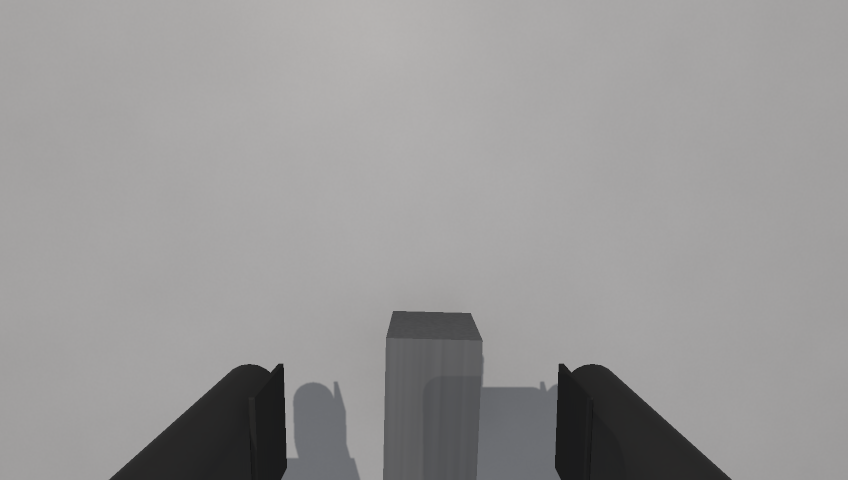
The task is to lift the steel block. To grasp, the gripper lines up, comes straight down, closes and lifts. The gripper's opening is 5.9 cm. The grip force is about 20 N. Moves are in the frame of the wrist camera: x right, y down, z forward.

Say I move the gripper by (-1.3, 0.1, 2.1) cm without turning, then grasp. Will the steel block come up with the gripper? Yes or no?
Yes

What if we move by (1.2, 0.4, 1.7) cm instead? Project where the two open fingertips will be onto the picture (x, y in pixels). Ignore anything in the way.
(355, 401) and (582, 401)
